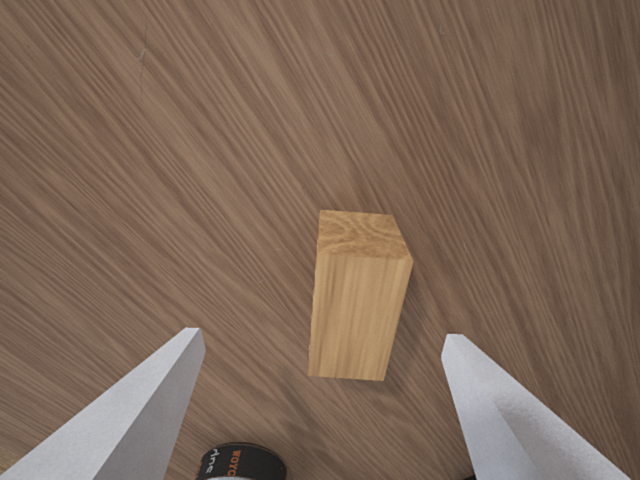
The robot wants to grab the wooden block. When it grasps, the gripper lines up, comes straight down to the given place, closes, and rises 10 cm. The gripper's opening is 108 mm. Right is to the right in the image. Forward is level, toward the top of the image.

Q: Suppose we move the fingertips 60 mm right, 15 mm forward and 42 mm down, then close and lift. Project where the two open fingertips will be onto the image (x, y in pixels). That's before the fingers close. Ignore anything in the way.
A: (335, 262) and (536, 266)

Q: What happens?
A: A finger hits the wooden block on the way in.
